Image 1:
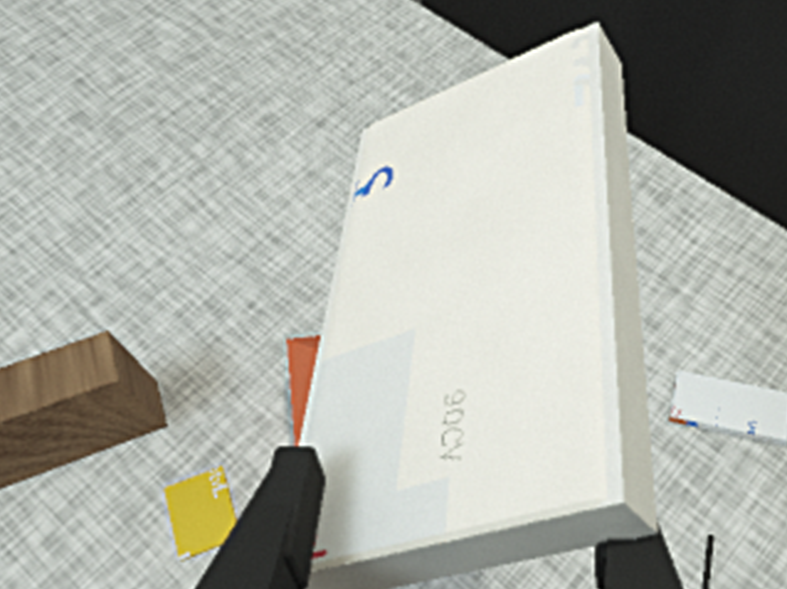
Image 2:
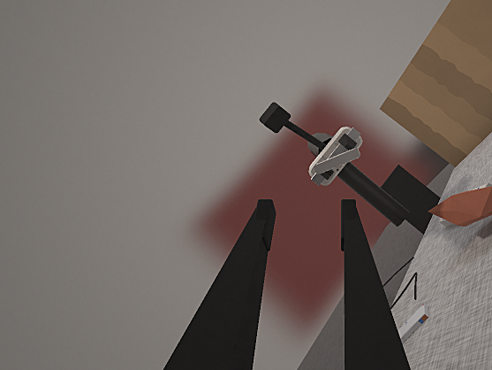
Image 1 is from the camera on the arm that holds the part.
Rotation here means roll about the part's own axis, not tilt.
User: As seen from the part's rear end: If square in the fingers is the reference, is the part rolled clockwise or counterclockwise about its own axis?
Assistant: Counterclockwise
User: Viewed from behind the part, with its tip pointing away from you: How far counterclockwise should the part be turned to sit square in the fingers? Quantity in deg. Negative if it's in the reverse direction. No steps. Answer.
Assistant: -28
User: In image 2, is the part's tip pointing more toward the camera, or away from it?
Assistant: Toward
